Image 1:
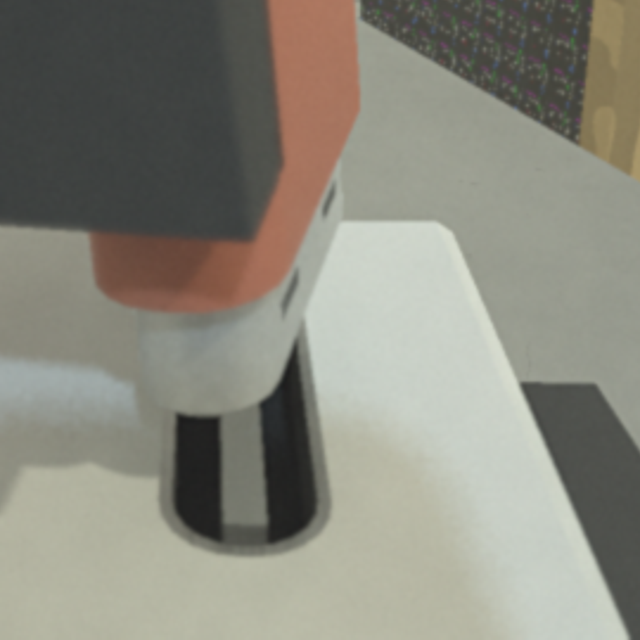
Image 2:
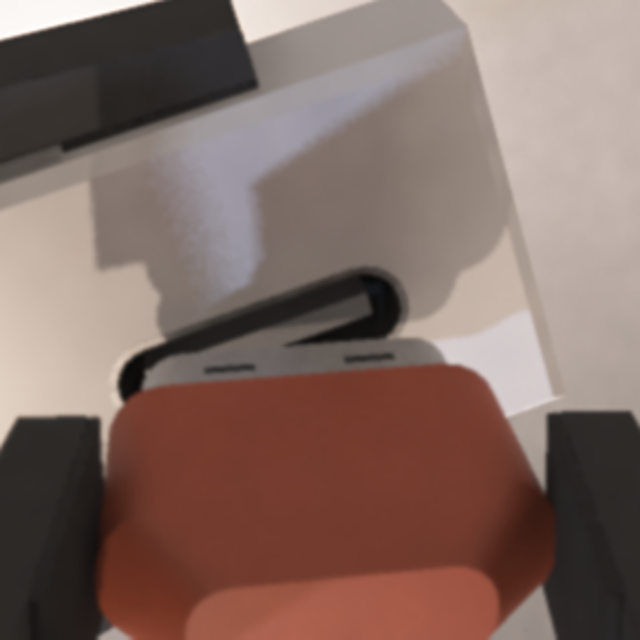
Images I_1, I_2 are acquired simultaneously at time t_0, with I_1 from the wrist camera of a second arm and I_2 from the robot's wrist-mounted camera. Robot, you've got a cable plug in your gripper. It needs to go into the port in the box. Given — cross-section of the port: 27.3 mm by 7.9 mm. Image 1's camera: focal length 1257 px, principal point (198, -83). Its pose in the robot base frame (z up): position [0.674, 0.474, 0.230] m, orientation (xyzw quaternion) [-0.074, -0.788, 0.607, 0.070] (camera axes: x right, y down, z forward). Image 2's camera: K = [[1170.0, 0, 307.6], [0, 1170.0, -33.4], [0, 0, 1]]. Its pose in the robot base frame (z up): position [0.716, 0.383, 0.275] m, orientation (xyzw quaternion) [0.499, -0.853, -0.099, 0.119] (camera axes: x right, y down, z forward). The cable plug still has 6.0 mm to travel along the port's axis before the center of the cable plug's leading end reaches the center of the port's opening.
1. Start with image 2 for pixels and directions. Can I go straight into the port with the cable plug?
No. Tilt the cable plug's back end 5.1 deg away from the camera, pivoting on its leading end. Roll it 16.0 deg counterclockwise, as seen from its back end. Shift the cable plug 2.4 mm left and 0.6 mm towards the camera. Then guide it straight in.
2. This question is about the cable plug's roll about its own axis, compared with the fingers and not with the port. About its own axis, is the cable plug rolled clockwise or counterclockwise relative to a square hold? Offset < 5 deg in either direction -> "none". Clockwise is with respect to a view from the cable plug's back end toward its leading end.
none
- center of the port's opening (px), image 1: (240, 395)
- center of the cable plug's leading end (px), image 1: (254, 287)
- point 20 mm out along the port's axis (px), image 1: (245, 84)
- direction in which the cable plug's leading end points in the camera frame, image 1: [0.08, 0.97, 0.21]
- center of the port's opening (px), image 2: (260, 347)
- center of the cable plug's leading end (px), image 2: (296, 384)
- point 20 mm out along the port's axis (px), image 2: (293, 495)
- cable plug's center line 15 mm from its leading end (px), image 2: (317, 488)
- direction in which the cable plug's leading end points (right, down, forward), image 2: [-0.11, -0.18, 0.98]
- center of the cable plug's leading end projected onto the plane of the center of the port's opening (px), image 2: (287, 346)
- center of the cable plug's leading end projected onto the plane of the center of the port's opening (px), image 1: (252, 375)
